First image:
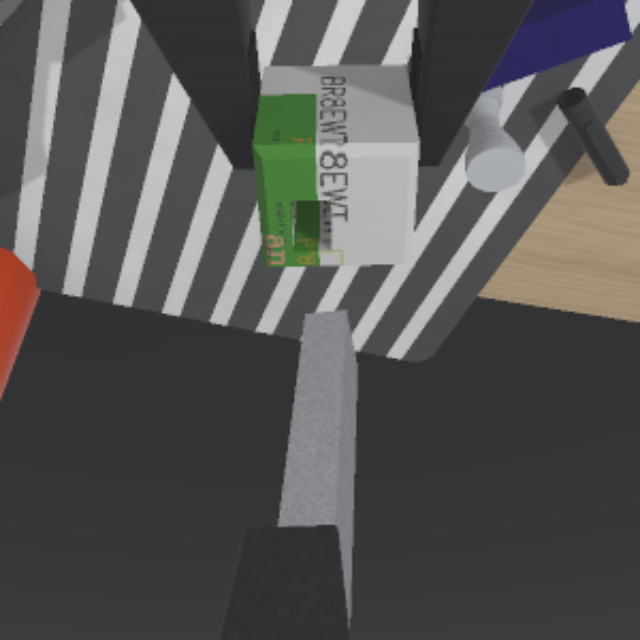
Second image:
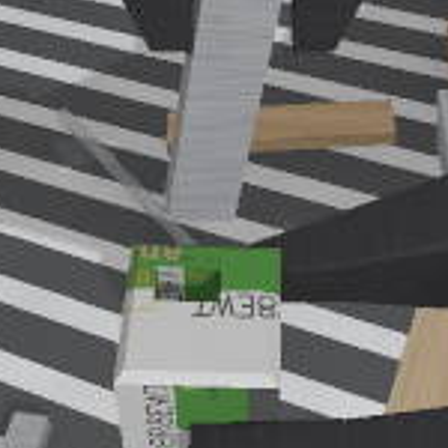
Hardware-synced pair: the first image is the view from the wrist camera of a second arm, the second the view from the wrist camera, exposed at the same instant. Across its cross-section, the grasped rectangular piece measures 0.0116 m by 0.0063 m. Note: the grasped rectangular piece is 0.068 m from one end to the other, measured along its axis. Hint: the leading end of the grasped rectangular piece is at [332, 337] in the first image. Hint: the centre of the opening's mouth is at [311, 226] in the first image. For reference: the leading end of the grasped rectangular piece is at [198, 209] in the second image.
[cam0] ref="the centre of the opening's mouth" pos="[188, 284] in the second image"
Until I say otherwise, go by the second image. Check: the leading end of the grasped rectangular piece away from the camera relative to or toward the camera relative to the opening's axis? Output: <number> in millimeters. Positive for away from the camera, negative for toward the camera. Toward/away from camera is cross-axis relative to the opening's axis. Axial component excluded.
-4.2

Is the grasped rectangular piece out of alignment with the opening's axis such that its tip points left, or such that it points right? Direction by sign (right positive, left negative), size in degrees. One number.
-8

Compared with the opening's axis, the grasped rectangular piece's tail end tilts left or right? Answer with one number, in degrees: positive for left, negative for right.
-8

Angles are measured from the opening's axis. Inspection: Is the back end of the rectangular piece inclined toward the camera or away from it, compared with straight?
The back end is inclined 2° away from the camera.

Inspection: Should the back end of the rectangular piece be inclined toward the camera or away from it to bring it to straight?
The back end should be inclined 2° toward the camera.

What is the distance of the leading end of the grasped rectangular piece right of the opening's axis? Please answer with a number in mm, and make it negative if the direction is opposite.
2.6

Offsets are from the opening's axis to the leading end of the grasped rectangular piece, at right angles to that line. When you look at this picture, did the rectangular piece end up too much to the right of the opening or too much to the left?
right

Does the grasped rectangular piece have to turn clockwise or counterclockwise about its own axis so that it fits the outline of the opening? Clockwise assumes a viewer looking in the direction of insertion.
Clockwise

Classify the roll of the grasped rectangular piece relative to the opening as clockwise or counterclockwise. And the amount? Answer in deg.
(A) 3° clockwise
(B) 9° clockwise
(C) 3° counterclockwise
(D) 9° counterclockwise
D
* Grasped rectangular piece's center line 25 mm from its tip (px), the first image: [321, 478]
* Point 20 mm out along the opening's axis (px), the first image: [309, 307]
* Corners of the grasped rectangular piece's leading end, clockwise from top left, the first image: [312, 313], [342, 310], [352, 360], [322, 362]
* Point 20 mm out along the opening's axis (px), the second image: [184, 221]
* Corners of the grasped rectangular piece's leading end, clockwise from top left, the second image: [169, 198], [225, 198], [228, 220], [171, 220]
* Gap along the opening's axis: 28.9 mm
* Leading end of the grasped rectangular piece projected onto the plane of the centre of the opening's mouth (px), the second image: [202, 302]
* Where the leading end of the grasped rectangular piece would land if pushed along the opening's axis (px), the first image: [331, 214]

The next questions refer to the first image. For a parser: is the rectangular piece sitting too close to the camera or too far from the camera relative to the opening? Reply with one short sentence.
It is too close to the camera.

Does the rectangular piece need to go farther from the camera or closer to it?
Farther from the camera, by 3.2 mm.
